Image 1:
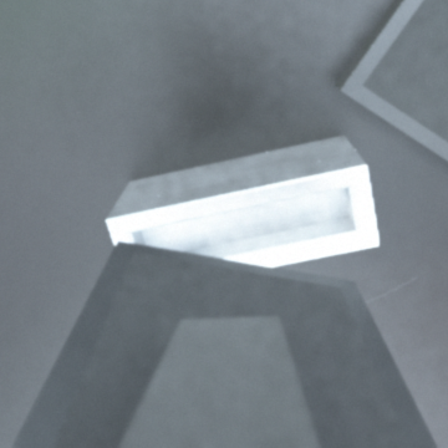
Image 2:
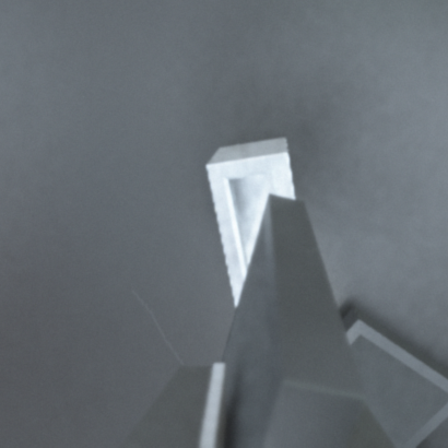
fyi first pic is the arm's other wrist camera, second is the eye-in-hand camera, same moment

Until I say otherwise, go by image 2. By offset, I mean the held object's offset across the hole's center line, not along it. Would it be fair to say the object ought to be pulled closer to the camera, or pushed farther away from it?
pushed
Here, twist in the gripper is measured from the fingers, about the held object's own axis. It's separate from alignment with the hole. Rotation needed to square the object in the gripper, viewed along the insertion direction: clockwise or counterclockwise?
Counterclockwise
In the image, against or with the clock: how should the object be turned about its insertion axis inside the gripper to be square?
against the clock
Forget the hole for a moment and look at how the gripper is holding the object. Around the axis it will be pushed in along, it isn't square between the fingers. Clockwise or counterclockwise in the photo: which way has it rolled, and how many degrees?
clockwise, 14 degrees
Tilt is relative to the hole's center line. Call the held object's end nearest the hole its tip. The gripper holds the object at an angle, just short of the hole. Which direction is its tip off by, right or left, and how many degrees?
Left, 3 degrees
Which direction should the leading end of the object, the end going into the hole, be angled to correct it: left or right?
right
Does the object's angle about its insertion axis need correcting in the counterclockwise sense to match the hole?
Yes.
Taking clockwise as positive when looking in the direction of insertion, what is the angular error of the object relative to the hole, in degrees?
24°
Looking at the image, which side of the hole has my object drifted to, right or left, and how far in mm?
Left, 2.2 mm
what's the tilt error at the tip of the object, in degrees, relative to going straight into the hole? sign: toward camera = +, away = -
+2°
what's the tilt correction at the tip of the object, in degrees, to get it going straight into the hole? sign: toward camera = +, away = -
-2°
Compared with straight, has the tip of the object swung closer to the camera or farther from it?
closer
